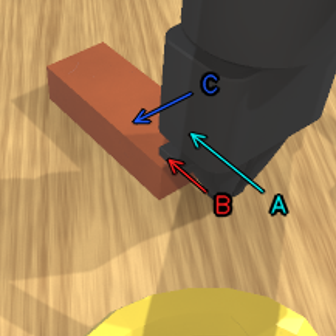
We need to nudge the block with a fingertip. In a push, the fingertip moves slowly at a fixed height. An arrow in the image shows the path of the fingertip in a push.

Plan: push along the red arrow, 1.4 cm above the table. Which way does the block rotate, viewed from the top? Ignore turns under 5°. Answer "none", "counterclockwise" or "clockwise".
none
